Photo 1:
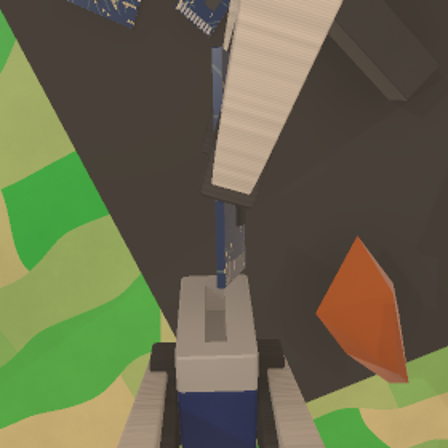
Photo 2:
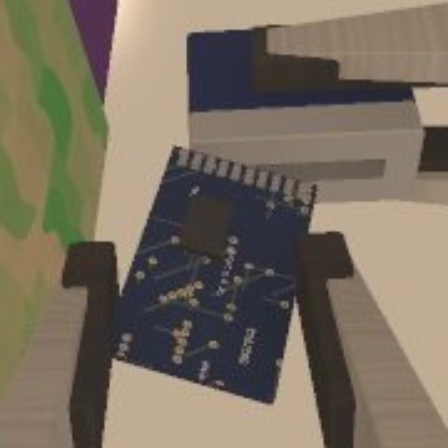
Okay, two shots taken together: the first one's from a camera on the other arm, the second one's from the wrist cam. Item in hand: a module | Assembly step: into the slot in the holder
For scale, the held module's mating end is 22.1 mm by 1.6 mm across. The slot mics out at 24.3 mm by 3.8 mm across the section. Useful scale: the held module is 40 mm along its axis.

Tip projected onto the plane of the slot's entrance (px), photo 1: [232, 289]

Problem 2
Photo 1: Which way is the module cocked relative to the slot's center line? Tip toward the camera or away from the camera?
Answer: Toward

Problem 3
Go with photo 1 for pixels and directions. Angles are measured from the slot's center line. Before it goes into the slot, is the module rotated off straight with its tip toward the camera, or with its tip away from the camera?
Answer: It's rotated with its tip toward the camera.
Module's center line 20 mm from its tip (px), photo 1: [230, 172]

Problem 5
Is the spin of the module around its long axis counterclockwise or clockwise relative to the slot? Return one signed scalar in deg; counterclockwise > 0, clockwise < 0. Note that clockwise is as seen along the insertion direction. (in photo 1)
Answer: -12
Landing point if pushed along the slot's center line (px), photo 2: [243, 156]

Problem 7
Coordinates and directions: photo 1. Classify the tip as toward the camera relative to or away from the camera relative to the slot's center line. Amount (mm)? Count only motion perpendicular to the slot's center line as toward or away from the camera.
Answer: 9.2 mm away

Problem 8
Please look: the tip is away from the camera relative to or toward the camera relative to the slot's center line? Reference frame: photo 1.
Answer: Away
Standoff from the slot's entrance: 2.6 mm

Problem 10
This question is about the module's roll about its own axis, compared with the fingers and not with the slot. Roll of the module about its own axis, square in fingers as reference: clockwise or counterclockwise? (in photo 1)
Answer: Clockwise
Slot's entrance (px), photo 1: [215, 310]
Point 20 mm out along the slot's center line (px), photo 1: [212, 206]
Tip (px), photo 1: [232, 277]
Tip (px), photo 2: [244, 168]
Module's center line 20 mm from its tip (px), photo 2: [218, 263]
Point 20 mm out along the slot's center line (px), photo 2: [316, 267]
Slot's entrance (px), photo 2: [303, 172]
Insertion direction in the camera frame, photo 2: [0.03, -0.75, 0.66]
